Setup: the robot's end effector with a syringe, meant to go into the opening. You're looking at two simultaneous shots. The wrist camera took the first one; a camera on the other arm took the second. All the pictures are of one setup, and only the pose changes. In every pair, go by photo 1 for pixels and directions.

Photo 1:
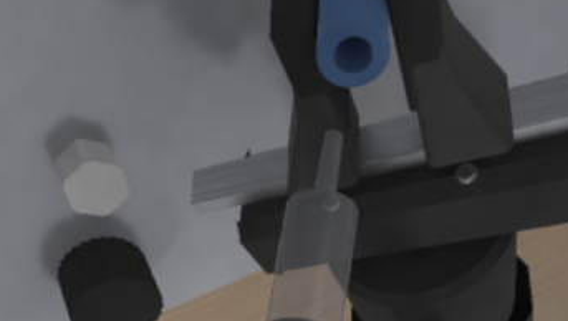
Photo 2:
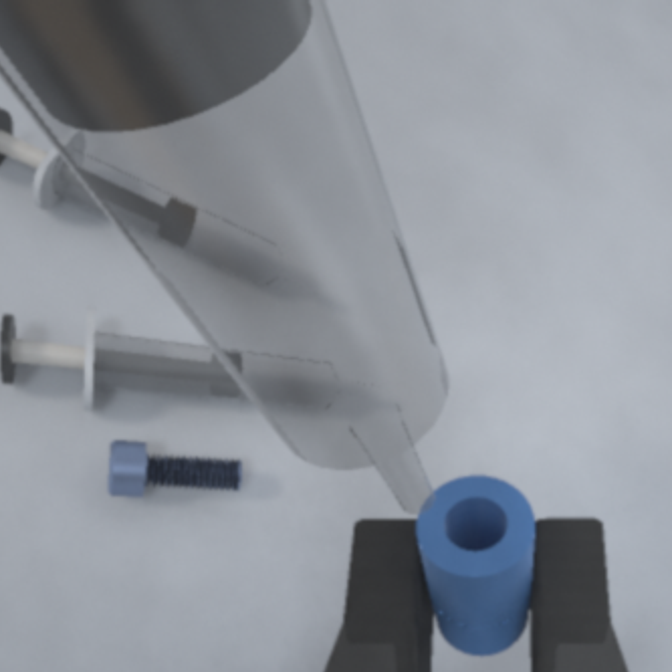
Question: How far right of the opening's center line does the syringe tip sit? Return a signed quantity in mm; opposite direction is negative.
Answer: -3.1

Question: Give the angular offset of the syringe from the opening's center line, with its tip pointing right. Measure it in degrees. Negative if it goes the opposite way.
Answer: 6

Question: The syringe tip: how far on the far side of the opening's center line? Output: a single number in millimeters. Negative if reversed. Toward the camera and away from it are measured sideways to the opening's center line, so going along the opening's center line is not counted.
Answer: 6.2

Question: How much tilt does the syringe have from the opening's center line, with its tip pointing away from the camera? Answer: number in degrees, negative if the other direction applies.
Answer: -7

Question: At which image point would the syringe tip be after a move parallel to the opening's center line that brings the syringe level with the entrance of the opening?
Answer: (335,86)

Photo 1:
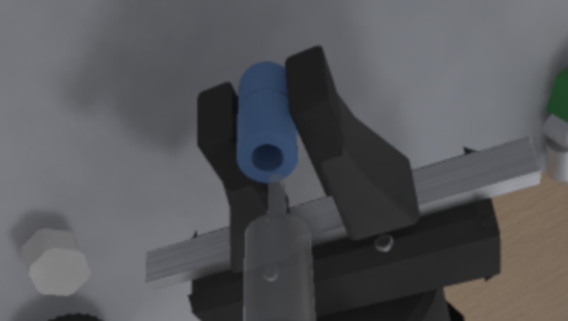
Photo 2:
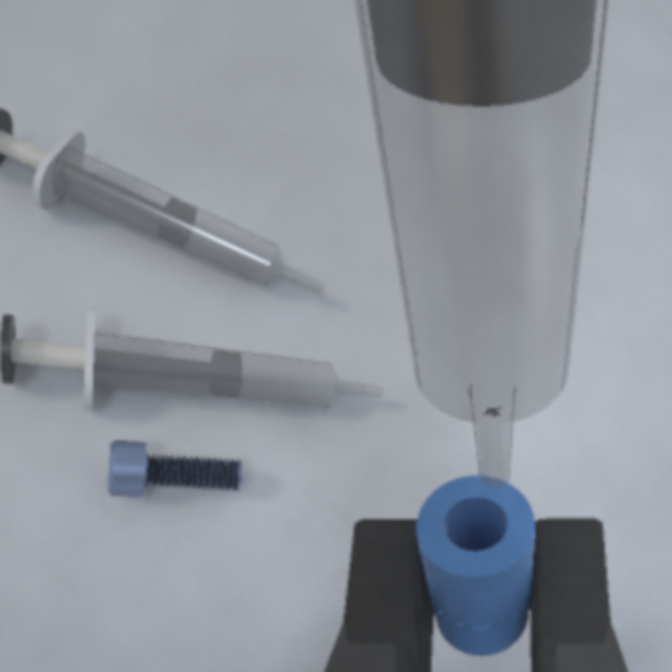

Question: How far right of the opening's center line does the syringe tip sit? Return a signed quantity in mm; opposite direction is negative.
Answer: 1.8

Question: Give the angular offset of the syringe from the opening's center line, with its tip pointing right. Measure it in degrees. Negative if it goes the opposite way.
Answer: 0

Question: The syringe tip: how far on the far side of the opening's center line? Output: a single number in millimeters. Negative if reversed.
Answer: -1.4

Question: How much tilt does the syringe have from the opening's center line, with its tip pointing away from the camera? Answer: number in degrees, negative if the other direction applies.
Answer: 0

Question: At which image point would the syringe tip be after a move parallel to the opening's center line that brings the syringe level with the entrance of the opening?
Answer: (276,152)

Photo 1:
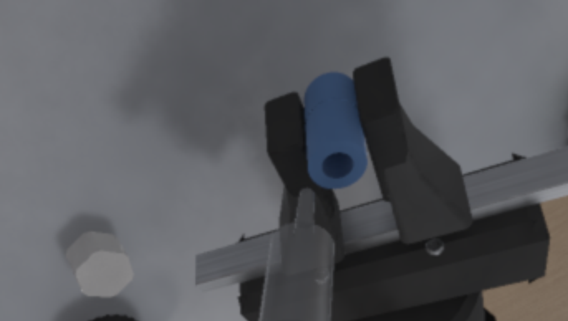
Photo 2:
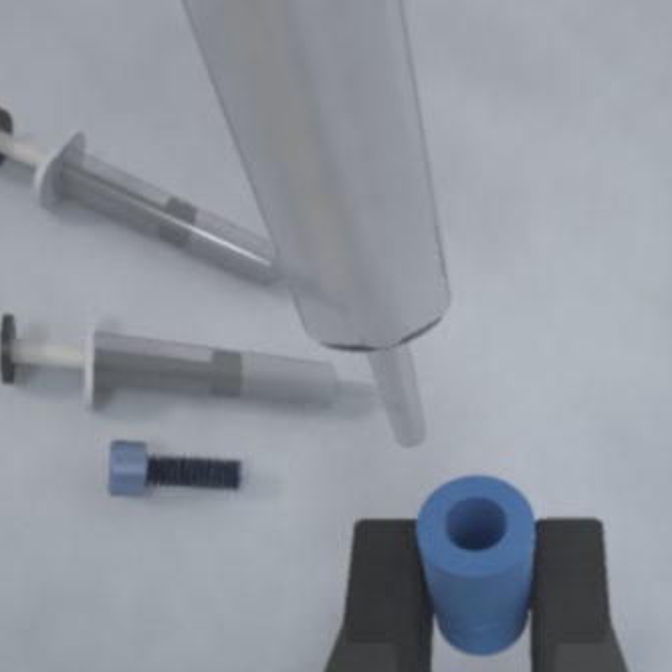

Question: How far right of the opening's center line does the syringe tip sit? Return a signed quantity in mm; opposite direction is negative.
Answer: -7.0

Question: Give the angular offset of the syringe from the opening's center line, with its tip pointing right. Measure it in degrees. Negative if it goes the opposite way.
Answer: 6

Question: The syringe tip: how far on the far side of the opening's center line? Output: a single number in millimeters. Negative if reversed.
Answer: -2.5

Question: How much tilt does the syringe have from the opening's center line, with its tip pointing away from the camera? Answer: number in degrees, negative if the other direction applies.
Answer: 5

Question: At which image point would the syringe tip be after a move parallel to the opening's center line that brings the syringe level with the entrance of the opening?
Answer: (305,160)

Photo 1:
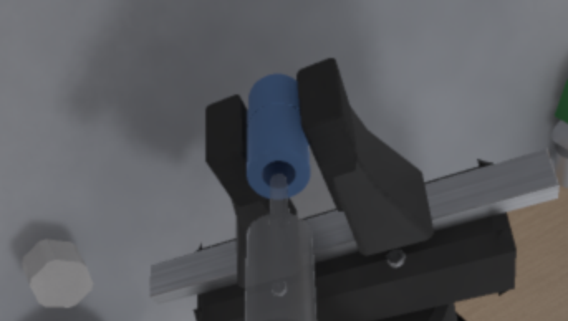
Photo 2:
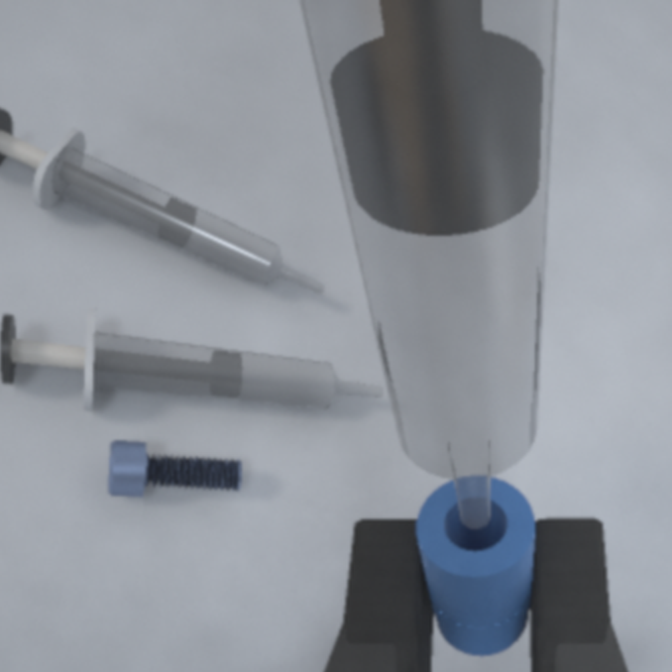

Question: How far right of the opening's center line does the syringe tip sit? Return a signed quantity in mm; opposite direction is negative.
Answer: 0.0

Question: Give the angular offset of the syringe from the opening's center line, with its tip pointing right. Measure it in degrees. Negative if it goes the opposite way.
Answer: 0

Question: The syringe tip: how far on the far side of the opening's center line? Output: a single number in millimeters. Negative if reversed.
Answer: 0.0

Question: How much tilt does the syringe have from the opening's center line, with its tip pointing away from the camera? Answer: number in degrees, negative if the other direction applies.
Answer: 0

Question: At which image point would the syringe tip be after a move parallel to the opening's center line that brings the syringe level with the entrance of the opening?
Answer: (278,174)
